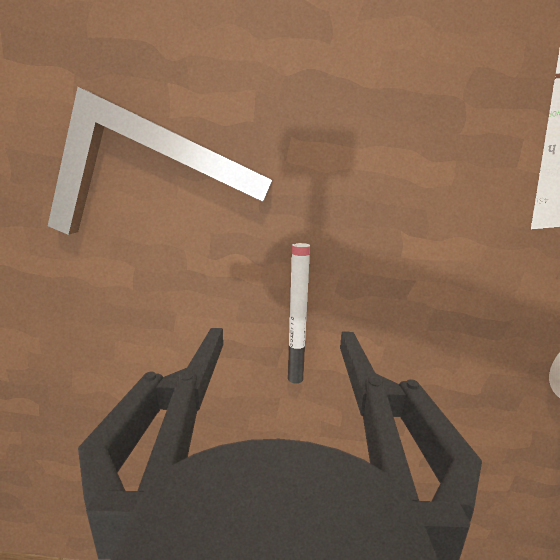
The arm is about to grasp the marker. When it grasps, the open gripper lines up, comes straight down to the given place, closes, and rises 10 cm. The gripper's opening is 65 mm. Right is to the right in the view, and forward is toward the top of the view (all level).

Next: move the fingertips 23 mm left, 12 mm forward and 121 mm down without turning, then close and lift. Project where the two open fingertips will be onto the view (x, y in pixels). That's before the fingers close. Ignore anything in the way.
(222, 259) and (293, 261)

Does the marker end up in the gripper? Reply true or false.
false

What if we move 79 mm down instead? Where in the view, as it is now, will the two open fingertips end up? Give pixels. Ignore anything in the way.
(242, 287) and (324, 289)

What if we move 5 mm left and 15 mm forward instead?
(212, 311) and (333, 315)

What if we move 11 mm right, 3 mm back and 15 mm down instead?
(245, 328) and (353, 331)

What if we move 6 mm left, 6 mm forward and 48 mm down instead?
(226, 294) and (320, 297)
